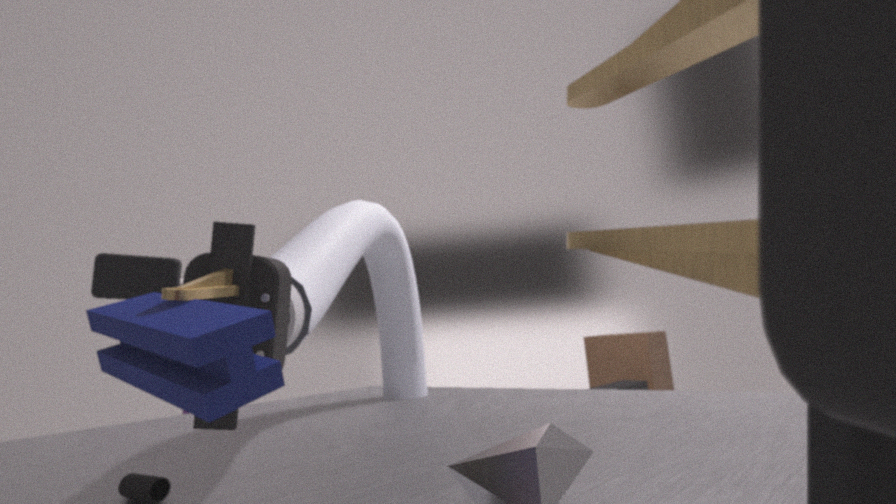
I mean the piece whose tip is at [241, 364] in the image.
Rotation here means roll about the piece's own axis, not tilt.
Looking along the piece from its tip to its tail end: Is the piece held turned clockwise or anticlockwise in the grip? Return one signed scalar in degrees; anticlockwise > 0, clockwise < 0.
17
